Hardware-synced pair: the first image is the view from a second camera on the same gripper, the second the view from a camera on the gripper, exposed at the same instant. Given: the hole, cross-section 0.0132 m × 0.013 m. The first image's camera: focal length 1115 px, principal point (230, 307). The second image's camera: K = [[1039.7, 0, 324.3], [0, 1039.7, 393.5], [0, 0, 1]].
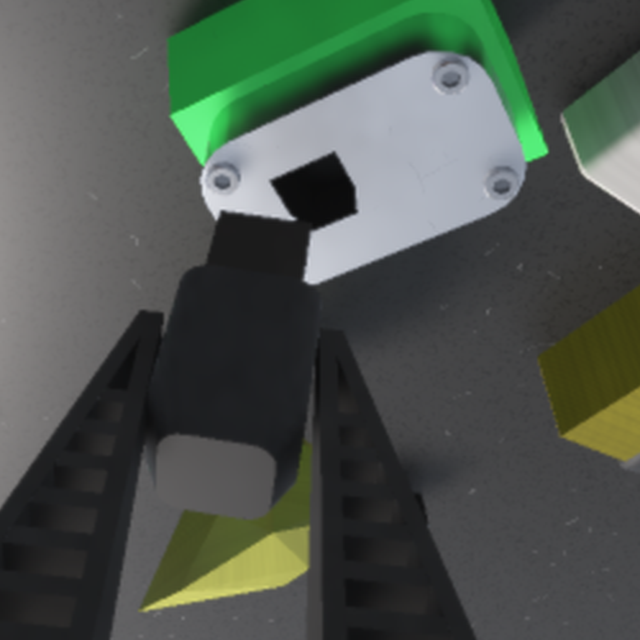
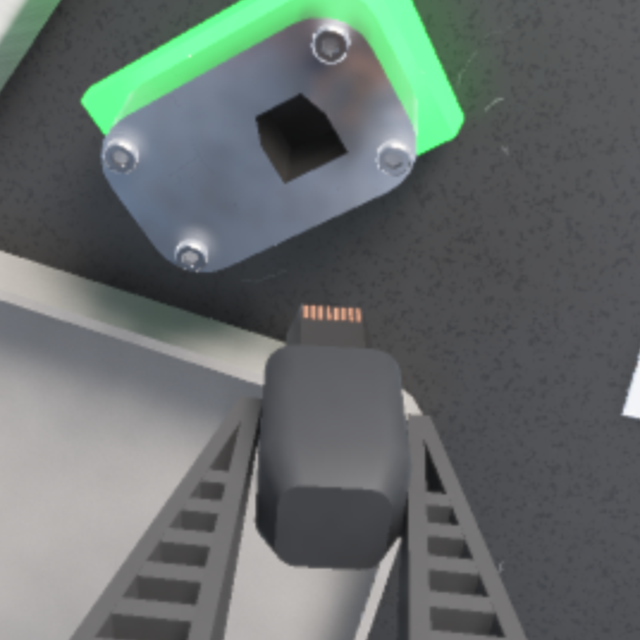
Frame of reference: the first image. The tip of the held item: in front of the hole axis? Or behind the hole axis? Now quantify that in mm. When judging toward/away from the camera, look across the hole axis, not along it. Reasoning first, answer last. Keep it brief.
The first image: tip at (262, 252), hole at (318, 194)
The second image: tip at (328, 343), hole at (297, 137)
Let g be the gap along the axis, d the offset away from the first image's camera, and s the offset to the right in the first image
s ≈ -8.3 mm
In the first image it looks 8.1 mm out along the axis: 0.52 g + 0.85 d + 0.03 s = 8.1
In the second image it looks 28.2 mm out along the axis: 0.41 g - 0.89 d + 0.19 s = 28.2
Solving: g = 40.4 mm, d = -14.9 mm
Answer: 14.9 mm in front
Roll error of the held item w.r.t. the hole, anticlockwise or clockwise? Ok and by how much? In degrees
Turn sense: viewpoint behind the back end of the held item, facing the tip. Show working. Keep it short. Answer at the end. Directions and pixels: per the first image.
Across its tip, its midline runs from (217, 245) to (307, 259)
Matched to the hole, that would run from (223, 266) to (302, 237)
So it's rolled about 34° clockwise
Answer: 34 deg clockwise
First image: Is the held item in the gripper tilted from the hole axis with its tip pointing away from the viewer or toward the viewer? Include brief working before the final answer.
If it were straight, the held item would be seen about 35° from end-on
It's seen about 38° from end-on
Its back end leans 38 - 35 = 3° away from the viewer, so its tip points toward the viewer
Answer: Toward
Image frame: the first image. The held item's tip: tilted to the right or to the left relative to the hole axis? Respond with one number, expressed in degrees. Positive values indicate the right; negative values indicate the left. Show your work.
Tip at (262, 252)
30 mm back along its center line: (230, 404)
If it were straight, that would be at (250, 395)
The difference has a component of 19.9 px to the left
At about 8.39 px/mm, that's 19.9 / 8.39 = 2.4 mm
Its back end leans asin(2.4 / 30) = 5° that way, so its tip points to the right
Answer: 5
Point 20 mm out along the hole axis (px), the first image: (317, 259)
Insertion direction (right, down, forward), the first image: [0.07, -0.61, 0.79]
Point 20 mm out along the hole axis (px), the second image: (285, 189)
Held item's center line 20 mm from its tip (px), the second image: (330, 421)
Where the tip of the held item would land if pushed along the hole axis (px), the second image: (343, 216)
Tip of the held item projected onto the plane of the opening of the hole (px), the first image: (274, 116)
